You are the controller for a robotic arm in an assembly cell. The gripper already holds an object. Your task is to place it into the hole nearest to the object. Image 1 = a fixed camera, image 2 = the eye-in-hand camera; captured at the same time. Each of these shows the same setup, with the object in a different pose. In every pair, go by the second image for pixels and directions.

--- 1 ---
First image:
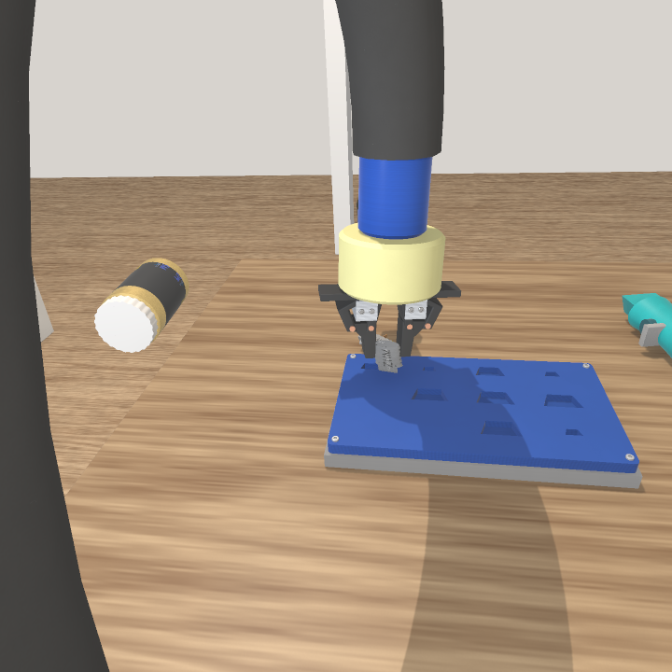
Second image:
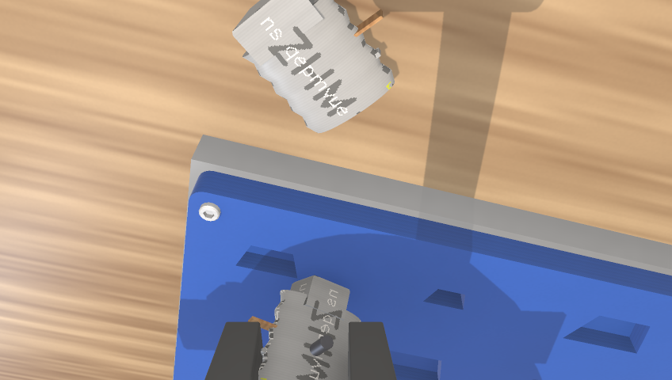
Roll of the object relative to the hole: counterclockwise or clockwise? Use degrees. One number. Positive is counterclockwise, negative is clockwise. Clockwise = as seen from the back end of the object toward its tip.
-12.8

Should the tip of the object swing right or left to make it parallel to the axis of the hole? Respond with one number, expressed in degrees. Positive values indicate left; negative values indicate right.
6.6

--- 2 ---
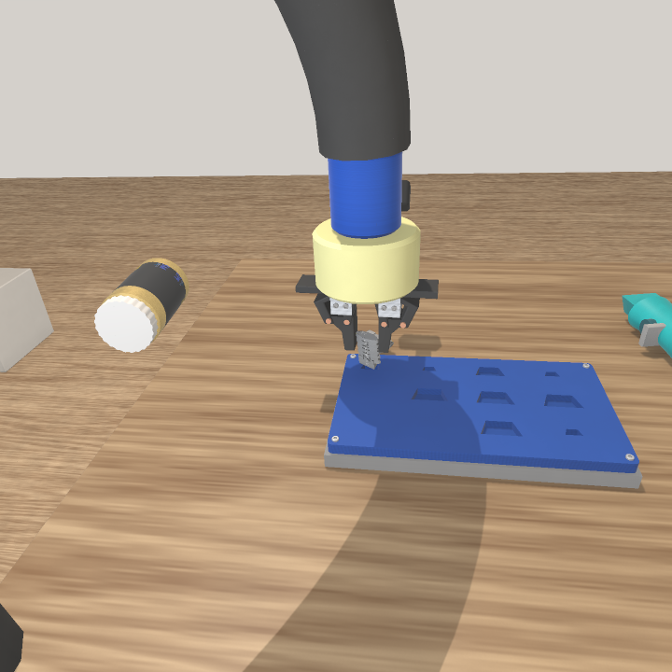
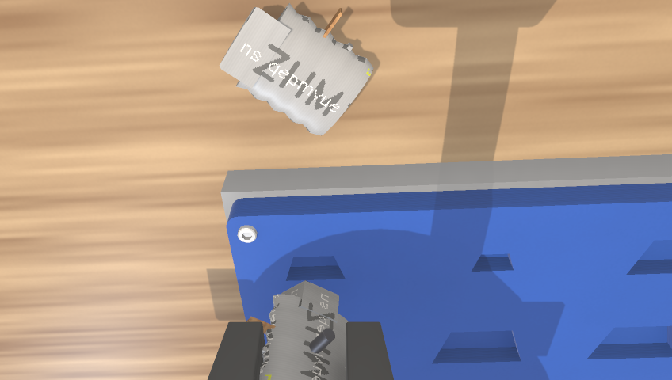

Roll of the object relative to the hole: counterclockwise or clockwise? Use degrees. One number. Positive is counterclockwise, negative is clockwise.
-33.9

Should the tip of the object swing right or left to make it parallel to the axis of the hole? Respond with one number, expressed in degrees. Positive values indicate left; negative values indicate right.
3.3
